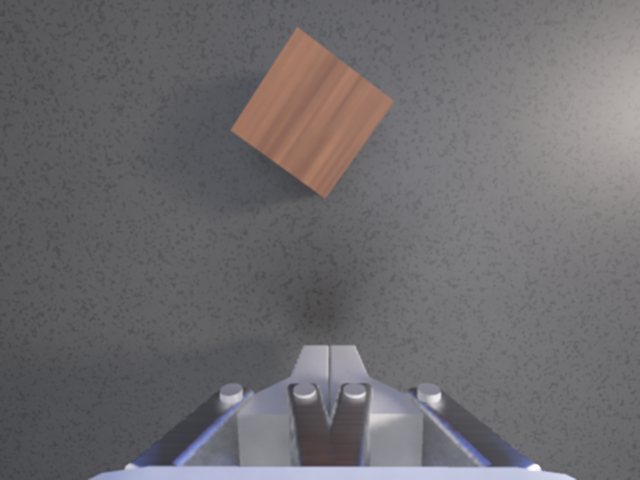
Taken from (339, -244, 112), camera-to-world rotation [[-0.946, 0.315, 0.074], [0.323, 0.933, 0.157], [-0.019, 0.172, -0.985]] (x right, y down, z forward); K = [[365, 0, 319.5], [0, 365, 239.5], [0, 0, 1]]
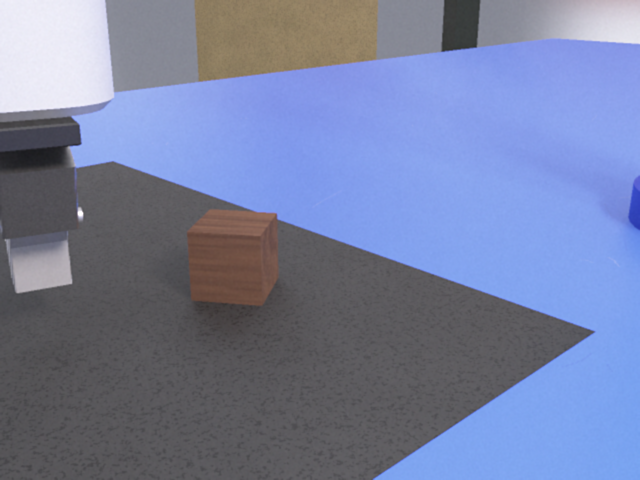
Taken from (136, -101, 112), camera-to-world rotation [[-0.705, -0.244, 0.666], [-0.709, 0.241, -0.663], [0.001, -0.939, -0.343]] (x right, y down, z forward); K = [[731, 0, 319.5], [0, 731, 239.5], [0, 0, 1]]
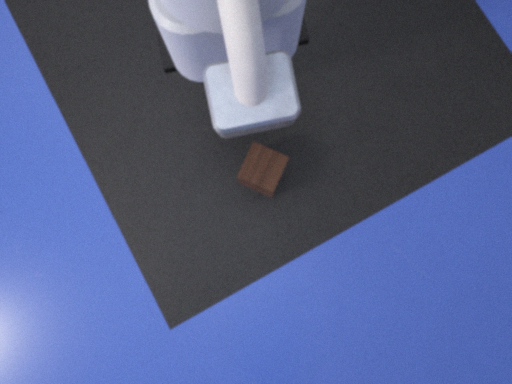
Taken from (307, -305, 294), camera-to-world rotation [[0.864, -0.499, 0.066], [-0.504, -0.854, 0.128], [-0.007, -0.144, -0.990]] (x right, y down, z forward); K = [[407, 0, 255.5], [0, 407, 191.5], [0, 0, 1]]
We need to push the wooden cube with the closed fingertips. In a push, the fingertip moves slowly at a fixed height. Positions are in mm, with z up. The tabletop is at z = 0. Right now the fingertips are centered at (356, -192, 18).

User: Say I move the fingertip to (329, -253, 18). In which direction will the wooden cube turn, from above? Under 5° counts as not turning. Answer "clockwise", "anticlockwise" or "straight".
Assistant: anticlockwise
